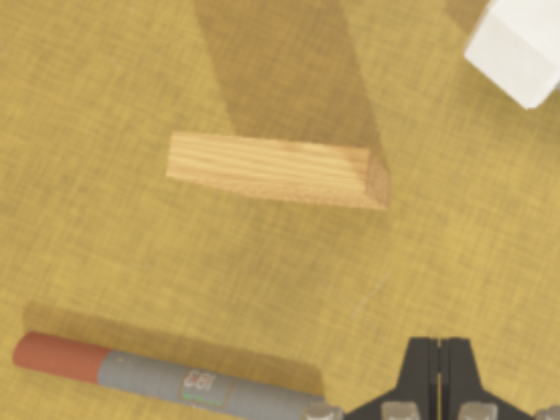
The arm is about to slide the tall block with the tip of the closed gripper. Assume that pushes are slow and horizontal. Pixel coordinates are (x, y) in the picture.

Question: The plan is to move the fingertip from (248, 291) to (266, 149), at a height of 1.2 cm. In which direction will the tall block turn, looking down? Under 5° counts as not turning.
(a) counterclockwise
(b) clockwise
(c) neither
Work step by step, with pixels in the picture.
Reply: In the picture, it goes mostly up.
The center of mass is at (301, 178). Projected to the push's height, it's at (318, 186).
The push's line passes left of the center of mass.
Pushing up, left of the center of mass, turns it clockwise.
Answer: b
